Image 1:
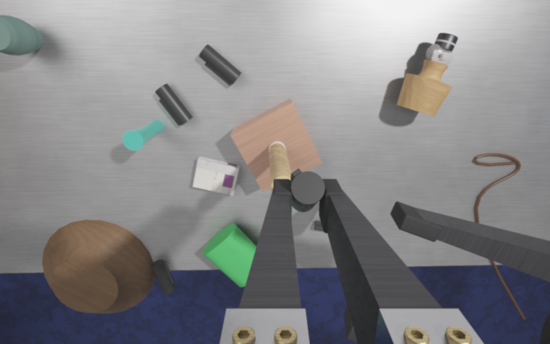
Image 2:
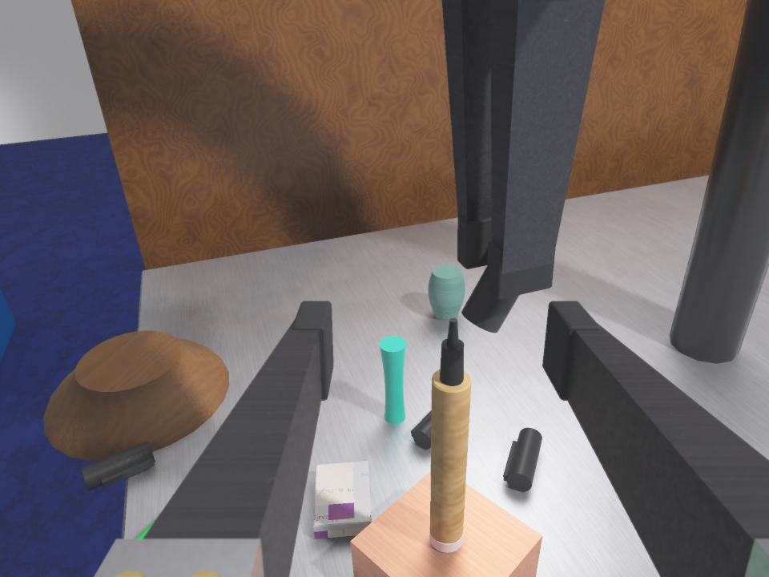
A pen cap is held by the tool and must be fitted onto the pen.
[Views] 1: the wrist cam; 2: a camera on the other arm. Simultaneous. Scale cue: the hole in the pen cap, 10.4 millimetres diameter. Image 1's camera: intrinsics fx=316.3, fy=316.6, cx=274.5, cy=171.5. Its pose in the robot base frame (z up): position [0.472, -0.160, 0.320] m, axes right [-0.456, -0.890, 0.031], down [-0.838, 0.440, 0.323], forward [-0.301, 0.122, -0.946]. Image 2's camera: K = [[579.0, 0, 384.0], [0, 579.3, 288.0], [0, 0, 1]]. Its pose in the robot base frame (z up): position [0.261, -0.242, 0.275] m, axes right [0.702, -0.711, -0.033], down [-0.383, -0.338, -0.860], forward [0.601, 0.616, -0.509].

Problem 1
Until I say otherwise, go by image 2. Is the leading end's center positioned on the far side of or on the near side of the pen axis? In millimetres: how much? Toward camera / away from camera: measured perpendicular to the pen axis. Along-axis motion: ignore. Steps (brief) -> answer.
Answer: Image 2: leading end at (479, 322), pen at (453, 320)
Image 1: leading end at (302, 199), pen at (285, 205)
Let g be the gap along the axis, d the offset away from image 2's camera, and s the offset to the right in image 2
s ≈ 9.0 mm
In image 2 it looks -0.4 mm out along the axis: 0.83 g + 0.56 d - 0.01 s = -0.4
In image 1 it looks 10.1 mm across the axis (right is positive): -0.82 d + 0.57 s = 10.1
Solving: g = 3.7 mm, d = -6.1 mm
Answer: Near side, 6.1 mm

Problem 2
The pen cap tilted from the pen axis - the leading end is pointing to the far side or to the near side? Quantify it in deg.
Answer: Near side, 18 degrees

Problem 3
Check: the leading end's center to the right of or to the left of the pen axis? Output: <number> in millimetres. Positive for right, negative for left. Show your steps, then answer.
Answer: Leading end at (479, 322), pen at (453, 320)
Gap along the axis ≈ 3.7 mm
Pushed straight on, it lands at (478, 330)
Its miss has a component of 25.7 px right
Scale that way ≈ 2.84 px/mm
Offset = 25.7 / 2.84 = 9.0 mm
Answer: 9.0
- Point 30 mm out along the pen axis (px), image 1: (289, 232)
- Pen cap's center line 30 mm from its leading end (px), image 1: (306, 190)
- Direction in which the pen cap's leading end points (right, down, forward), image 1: [0.03, 0.21, 0.98]
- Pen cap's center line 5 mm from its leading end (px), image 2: (486, 309)
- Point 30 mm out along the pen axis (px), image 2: (456, 245)
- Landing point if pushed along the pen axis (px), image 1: (302, 196)
